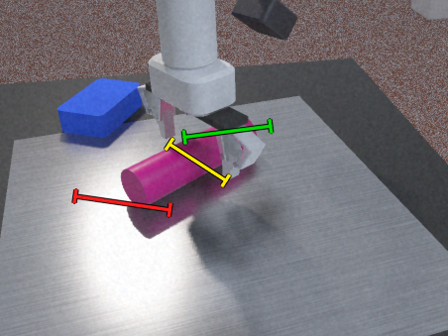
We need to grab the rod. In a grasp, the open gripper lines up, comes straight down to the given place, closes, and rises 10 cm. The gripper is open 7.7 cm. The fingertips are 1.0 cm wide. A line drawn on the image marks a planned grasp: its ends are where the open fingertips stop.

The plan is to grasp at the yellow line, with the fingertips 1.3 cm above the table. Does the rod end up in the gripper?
Yes
